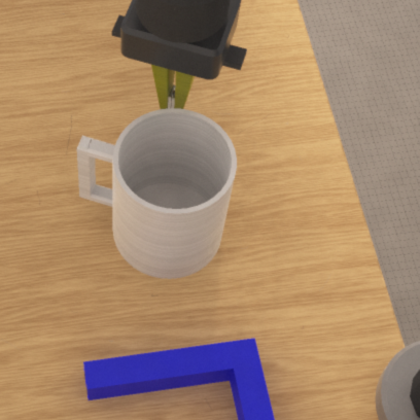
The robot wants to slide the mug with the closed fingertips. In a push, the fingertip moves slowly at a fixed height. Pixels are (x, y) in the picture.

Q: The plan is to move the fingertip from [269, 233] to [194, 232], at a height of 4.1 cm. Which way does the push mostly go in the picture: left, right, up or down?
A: left

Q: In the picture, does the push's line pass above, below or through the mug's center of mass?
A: Below it

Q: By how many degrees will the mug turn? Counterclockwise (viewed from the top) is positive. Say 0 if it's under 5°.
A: -14
